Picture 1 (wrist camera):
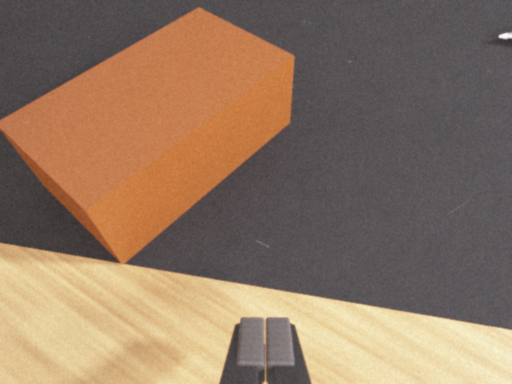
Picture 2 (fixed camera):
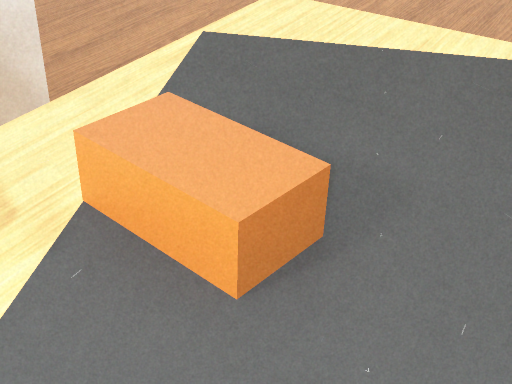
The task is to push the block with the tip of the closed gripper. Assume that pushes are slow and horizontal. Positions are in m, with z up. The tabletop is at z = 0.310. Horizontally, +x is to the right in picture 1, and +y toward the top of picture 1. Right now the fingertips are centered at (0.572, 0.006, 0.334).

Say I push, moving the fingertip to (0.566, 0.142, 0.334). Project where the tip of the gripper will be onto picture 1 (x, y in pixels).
(249, 55)

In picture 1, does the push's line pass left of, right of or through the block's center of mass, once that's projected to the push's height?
Right of it

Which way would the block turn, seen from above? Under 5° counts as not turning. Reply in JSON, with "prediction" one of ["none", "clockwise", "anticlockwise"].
{"prediction": "anticlockwise"}

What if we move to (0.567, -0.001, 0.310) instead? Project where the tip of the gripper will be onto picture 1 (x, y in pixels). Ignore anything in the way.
(250, 368)

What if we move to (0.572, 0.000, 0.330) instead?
(265, 350)

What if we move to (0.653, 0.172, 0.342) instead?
(412, 4)

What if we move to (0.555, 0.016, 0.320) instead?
(215, 310)

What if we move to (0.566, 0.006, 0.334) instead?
(243, 326)
